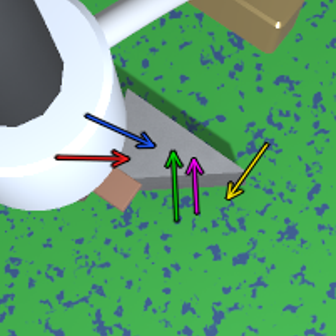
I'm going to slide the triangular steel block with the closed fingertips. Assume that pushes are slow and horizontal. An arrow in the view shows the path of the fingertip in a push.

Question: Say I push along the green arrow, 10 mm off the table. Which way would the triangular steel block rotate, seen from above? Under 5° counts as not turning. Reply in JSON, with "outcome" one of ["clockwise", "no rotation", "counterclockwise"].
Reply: {"outcome": "counterclockwise"}
